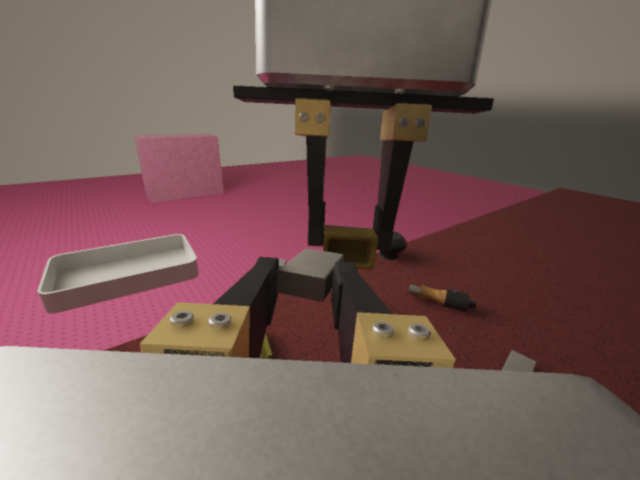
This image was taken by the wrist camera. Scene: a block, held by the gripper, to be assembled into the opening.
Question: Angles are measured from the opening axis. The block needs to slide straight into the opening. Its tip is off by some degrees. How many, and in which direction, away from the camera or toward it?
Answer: 2.9 degrees, away from the camera.
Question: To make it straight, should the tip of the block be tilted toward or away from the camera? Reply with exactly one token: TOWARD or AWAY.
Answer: TOWARD
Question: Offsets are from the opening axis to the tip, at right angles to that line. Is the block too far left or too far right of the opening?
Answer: left
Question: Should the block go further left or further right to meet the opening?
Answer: right
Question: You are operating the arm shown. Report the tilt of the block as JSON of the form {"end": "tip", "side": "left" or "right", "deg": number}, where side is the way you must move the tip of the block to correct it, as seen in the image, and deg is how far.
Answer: {"end": "tip", "side": "left", "deg": 14.7}
